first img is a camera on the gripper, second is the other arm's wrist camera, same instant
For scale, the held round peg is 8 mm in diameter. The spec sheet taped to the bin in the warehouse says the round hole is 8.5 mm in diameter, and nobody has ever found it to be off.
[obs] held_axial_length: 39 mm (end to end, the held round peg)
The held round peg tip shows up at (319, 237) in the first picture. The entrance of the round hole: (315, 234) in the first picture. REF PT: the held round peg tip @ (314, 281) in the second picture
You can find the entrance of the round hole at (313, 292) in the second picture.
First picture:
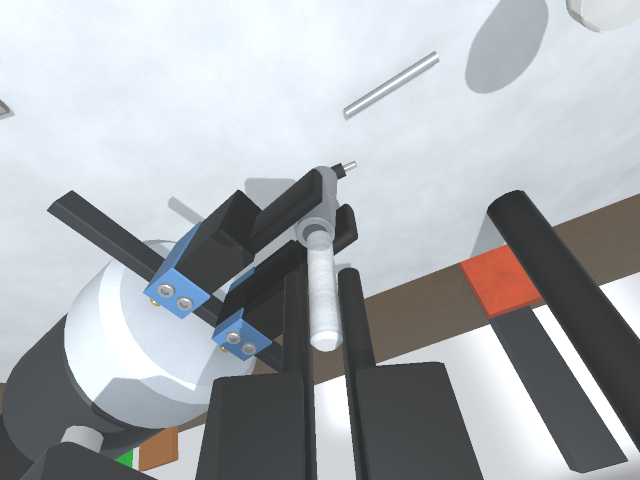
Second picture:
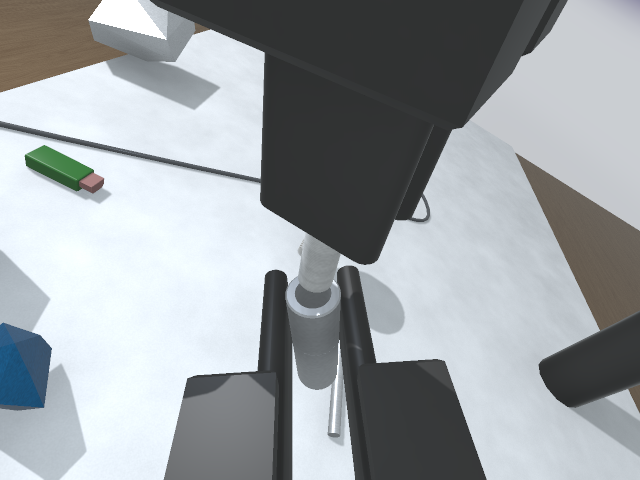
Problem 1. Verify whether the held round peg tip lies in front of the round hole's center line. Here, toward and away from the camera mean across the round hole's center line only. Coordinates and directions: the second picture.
no
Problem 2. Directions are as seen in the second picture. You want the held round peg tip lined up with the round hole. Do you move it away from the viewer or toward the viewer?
toward
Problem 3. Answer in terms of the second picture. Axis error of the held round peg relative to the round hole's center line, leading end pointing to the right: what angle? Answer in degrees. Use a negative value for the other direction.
-10
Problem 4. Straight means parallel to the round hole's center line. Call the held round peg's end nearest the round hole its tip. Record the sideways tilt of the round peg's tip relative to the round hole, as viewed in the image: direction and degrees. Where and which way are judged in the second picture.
Left, 10°
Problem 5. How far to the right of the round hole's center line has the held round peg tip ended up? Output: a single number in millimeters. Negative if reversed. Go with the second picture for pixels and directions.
0.5
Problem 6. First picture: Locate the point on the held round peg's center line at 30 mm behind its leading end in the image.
(324, 314)
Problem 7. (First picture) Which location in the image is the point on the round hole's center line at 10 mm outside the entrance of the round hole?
(312, 252)
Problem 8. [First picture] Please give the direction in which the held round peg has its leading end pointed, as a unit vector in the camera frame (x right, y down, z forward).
[-0.05, -0.66, 0.75]
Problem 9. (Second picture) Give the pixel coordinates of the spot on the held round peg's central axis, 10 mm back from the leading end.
(321, 252)
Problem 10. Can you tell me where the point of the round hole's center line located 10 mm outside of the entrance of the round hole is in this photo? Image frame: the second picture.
(311, 265)
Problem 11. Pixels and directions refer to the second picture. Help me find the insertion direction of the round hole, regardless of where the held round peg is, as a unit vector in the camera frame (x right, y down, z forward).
[0.02, 0.69, 0.73]
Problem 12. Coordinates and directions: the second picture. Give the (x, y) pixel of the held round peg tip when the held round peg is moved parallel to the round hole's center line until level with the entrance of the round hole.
(315, 287)
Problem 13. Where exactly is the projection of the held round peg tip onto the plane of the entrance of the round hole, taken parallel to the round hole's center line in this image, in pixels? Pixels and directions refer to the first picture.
(319, 233)
